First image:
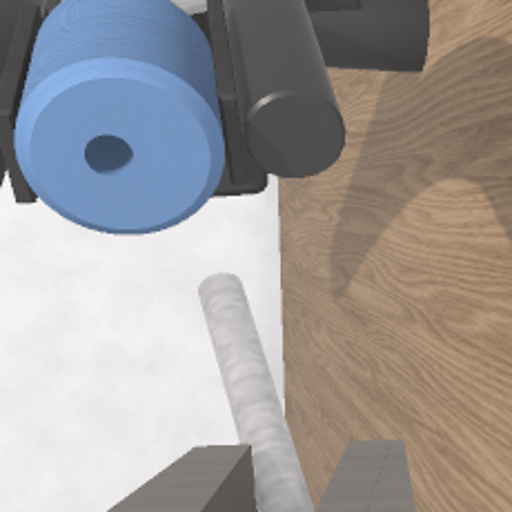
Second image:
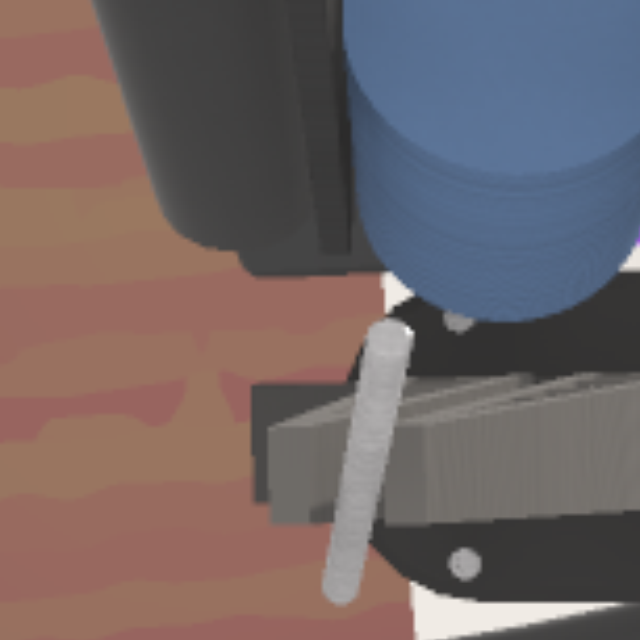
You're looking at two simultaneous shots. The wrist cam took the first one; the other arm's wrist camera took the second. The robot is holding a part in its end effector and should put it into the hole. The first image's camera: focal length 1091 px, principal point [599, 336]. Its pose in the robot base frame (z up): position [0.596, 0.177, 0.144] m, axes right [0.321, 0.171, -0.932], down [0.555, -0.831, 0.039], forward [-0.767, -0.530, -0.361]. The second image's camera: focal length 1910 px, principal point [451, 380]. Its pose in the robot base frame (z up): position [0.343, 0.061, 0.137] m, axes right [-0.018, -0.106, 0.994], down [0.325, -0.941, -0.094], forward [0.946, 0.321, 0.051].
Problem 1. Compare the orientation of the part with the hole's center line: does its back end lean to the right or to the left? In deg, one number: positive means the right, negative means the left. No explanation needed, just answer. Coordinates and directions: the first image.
9
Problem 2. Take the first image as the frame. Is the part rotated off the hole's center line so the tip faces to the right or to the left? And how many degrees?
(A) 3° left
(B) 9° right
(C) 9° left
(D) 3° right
C
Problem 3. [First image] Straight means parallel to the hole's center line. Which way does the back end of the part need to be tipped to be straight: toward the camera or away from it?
The back end needs to be tipped toward the camera.
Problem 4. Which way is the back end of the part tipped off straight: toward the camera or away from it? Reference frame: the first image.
The back end is tipped away from the camera.
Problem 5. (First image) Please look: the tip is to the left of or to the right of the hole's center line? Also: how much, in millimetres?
10.4 mm right
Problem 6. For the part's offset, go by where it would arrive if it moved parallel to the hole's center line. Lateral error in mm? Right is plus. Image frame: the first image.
10.4 mm
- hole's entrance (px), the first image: [109, 155]
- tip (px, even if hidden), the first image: [219, 285]
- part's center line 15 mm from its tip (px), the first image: [254, 401]
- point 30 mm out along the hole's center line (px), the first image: [98, 298]
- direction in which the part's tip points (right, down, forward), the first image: [-0.41, -0.70, 0.59]
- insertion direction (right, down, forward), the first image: [-0.31, -0.56, 0.77]
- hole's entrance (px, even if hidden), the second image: [520, 191]
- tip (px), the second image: [390, 335]
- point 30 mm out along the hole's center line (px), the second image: [505, 330]
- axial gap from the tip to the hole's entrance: 27.8 mm
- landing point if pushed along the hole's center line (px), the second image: [383, 206]
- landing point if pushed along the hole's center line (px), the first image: [208, 159]
